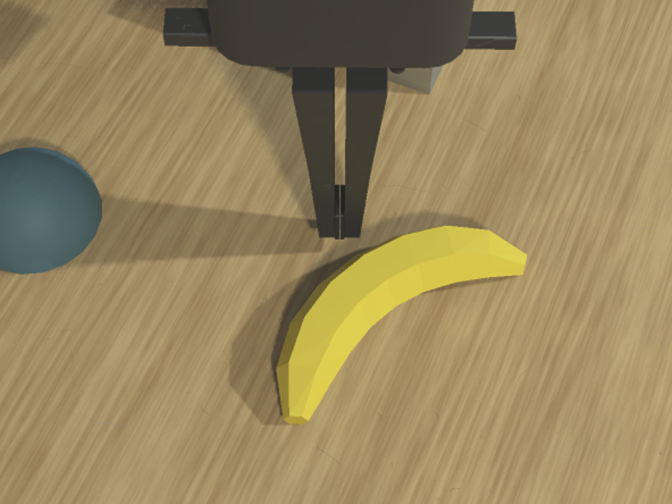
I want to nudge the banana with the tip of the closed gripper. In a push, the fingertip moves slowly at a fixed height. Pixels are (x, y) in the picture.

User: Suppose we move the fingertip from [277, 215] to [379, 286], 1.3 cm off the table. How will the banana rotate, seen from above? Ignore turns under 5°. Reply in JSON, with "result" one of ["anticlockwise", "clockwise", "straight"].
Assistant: {"result": "straight"}
